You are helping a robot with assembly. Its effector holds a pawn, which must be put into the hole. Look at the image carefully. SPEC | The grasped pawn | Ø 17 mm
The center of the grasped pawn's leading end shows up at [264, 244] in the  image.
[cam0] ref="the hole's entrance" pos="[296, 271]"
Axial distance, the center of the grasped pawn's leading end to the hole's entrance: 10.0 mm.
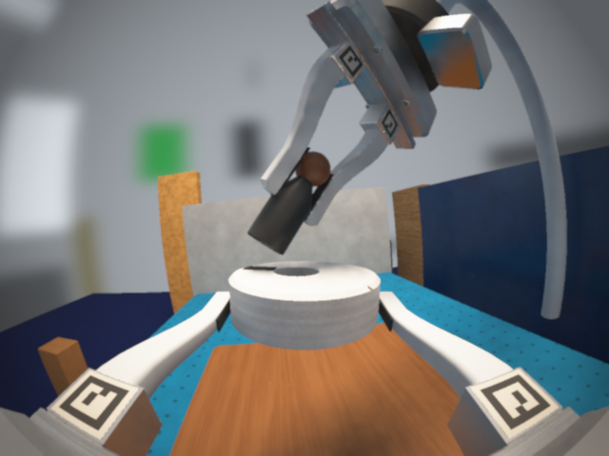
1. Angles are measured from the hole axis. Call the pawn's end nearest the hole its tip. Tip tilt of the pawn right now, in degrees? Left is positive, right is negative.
+32°

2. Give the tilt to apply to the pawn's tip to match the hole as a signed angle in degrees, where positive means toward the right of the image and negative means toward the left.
+32°

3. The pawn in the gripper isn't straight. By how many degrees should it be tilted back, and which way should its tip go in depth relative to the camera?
10°, tip away from the camera

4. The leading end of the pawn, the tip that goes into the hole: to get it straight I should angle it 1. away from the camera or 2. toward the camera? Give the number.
1

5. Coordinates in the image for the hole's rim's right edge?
[319, 271]

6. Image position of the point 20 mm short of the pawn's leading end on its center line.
[290, 203]

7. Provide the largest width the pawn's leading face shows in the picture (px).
40 px

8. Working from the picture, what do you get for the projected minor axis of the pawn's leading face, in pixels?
1 px

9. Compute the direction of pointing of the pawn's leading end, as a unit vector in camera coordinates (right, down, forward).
[-0.51, 0.84, -0.17]

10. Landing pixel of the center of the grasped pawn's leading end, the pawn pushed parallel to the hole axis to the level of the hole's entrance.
[264, 269]
